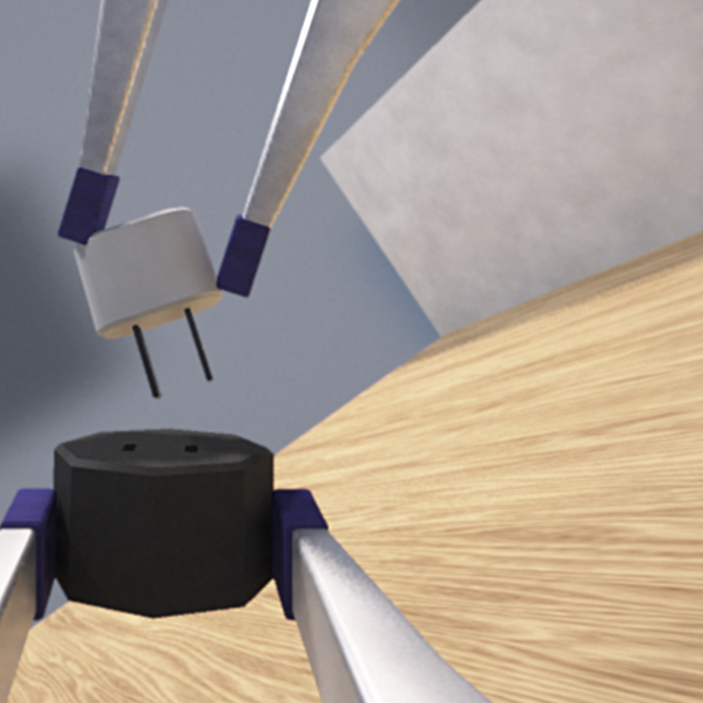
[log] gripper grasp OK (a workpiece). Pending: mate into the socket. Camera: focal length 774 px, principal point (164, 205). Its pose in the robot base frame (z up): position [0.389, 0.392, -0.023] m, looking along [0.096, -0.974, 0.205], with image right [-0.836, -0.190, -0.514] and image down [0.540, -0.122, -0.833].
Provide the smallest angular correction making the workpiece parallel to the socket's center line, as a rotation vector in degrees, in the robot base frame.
[-6, -20, -4]
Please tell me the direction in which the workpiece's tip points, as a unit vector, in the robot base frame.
[0.21, 0.12, -0.97]
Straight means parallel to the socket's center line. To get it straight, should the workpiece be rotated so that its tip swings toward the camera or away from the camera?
Away from the camera
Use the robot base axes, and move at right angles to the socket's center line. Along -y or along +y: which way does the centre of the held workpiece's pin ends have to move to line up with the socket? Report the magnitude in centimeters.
1.9 cm +y
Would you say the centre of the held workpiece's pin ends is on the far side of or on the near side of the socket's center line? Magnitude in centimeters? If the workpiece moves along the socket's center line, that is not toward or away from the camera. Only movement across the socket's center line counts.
1.9 cm to the far side
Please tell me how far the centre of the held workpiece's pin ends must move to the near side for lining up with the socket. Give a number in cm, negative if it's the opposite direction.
1.9
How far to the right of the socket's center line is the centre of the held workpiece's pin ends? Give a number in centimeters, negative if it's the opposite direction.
0.5
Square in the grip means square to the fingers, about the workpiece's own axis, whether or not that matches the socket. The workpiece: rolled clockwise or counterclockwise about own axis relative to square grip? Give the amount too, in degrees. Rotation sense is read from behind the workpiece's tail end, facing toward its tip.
7 degrees clockwise
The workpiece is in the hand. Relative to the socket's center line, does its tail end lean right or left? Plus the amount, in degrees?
18 degrees left
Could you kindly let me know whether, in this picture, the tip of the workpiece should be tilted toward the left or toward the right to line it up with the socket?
The tip should be tilted toward the left.
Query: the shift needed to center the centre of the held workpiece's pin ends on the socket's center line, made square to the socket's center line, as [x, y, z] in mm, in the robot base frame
[1.4, 19.2, 0.9]
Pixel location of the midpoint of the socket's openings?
(160, 448)
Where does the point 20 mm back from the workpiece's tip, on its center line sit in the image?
(158, 307)
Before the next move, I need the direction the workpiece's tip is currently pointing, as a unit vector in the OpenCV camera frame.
[0.30, 0.91, -0.30]
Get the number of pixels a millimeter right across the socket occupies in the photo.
4.9
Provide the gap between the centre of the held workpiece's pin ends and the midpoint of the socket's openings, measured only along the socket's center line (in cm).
1.0
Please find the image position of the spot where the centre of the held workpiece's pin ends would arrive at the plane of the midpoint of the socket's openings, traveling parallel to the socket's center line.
(183, 433)
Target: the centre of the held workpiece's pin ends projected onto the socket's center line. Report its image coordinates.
(160, 399)
